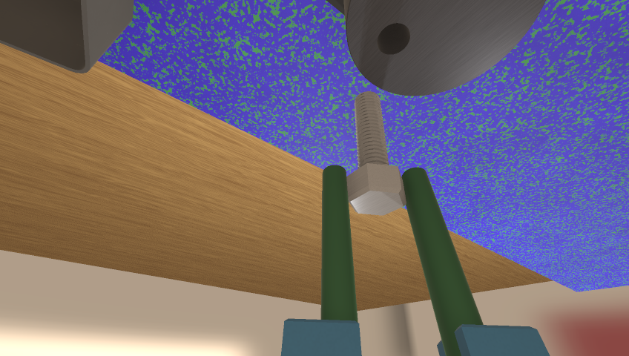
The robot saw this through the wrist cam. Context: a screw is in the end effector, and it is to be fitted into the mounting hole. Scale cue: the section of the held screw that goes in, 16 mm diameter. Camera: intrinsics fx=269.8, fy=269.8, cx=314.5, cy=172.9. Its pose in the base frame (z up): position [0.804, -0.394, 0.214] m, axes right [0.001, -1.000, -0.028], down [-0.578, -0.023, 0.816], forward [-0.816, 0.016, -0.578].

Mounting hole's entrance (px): [393, 39]
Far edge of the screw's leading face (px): [369, 109]
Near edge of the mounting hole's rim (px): [391, 24]
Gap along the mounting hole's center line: 2 mm
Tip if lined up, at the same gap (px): [394, 41]
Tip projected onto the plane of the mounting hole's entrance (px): [366, 98]
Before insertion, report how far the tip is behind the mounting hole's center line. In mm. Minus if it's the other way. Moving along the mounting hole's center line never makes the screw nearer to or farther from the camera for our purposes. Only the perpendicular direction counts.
33
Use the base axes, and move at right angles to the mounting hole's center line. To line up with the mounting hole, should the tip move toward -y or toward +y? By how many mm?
8 mm -y
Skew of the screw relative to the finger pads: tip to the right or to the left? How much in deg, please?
1° right
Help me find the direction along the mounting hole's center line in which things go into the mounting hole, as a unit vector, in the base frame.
[0.00, 0.00, -1.00]
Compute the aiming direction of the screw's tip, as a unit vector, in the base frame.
[0.00, -0.02, -1.00]
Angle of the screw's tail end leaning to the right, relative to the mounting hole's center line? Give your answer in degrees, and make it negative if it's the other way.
-1
